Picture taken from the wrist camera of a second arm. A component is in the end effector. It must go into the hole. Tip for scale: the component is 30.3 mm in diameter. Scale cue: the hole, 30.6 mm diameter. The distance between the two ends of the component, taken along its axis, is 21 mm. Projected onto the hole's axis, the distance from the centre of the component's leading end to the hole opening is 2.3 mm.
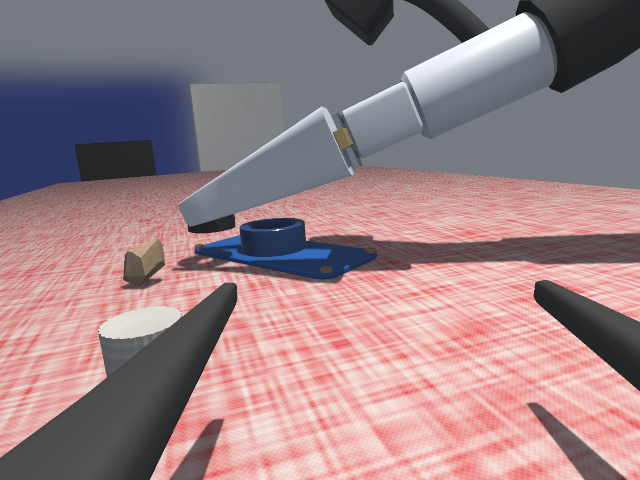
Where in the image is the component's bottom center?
[212, 228]
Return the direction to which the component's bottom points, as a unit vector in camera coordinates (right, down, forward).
[0.06, 0.97, 0.22]
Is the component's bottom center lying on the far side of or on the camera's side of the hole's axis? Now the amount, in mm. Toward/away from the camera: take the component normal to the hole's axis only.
Can't tell exactly from this view: probably between 18 mm to the camera's side and 3 mm to the camera's side. I'd look again from closer, or from another side.
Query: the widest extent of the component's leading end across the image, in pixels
48 px
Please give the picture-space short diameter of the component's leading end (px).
8 px
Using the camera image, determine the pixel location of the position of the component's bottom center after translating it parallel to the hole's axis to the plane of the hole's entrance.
[212, 231]
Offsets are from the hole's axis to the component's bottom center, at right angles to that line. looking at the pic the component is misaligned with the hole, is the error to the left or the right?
to the left
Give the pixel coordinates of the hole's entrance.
[272, 223]
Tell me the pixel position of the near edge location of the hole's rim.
[274, 227]
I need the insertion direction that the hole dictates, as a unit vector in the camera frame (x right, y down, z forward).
[0.06, 0.97, 0.22]
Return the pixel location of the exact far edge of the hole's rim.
[270, 220]
